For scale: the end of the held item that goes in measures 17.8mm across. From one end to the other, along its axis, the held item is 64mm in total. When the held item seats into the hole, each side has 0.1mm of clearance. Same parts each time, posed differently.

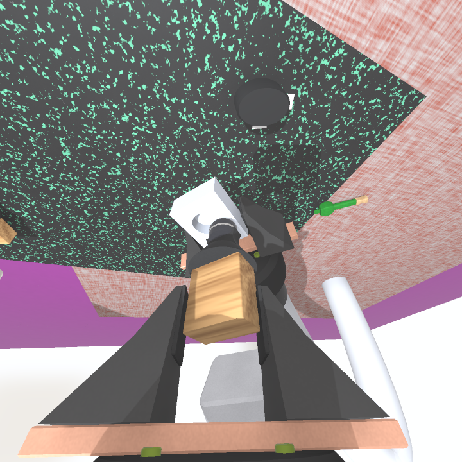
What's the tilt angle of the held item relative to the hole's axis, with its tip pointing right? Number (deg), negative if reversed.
0
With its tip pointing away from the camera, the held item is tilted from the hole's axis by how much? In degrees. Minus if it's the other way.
0
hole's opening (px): (206, 223)
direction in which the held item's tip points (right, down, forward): [-0.02, -0.68, 0.73]

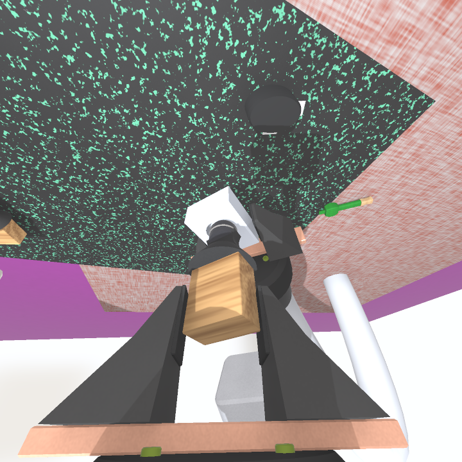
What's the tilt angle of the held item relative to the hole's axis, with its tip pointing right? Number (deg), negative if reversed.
0
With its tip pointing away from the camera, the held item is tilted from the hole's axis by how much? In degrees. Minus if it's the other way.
+4
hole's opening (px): (219, 231)
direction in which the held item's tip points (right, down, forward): [-0.01, -0.66, 0.75]

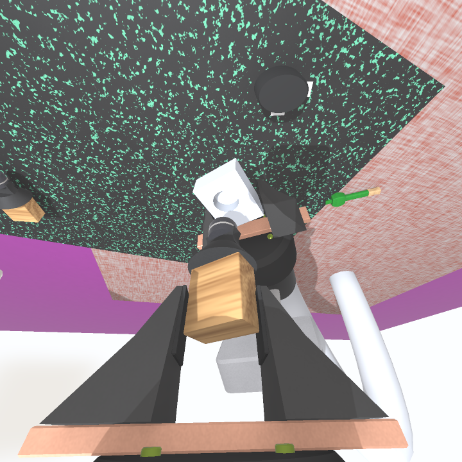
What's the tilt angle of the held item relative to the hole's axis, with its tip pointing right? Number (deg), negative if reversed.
-3
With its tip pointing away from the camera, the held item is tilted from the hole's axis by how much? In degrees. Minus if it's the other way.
0
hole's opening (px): (225, 201)
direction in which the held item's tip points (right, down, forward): [-0.02, -0.70, 0.71]

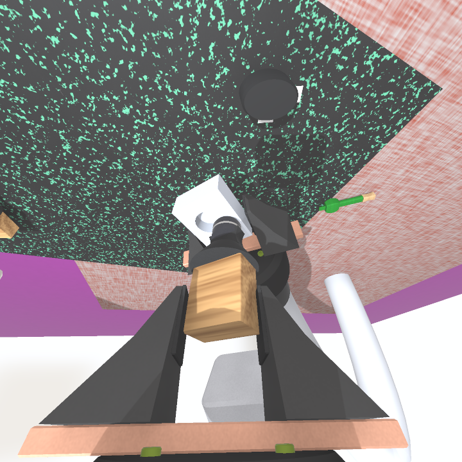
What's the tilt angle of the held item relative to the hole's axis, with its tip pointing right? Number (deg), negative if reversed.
+2
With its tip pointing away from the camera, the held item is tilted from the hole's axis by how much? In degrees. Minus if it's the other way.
-1
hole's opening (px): (209, 222)
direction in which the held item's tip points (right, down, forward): [0.03, -0.71, 0.70]

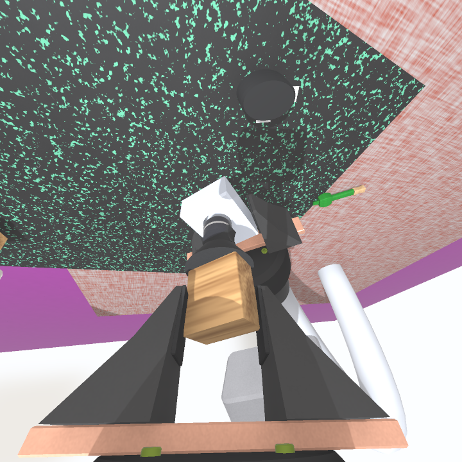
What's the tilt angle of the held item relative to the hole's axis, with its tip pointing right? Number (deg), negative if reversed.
0
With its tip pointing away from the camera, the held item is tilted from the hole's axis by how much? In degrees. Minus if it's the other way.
0
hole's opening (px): (217, 223)
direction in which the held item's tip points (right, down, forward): [-0.08, -0.71, 0.70]

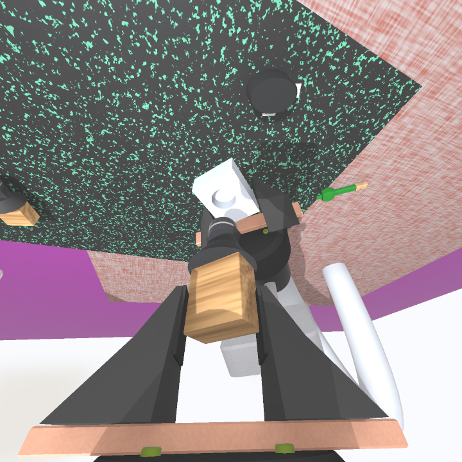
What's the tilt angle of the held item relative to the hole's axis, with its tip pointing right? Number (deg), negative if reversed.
0
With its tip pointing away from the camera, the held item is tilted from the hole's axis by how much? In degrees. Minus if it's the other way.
0
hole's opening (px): (223, 199)
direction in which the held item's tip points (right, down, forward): [-0.02, -0.70, 0.71]

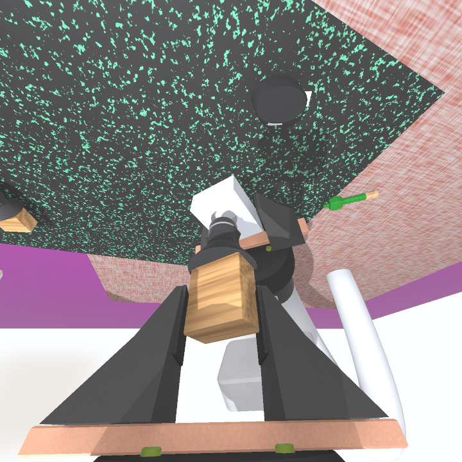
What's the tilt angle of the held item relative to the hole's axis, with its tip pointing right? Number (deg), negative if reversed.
-1
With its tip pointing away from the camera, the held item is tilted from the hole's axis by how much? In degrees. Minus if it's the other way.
+2
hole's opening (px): (224, 219)
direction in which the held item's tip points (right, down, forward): [-0.02, -0.70, 0.71]

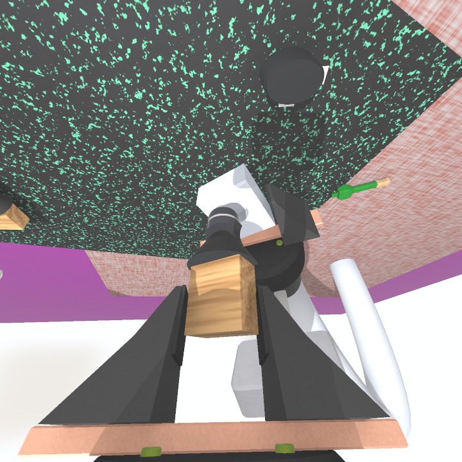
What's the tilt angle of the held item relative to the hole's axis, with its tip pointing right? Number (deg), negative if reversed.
0
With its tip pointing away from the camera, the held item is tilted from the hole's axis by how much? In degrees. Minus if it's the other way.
-8
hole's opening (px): (234, 213)
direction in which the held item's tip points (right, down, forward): [-0.01, -0.84, 0.55]
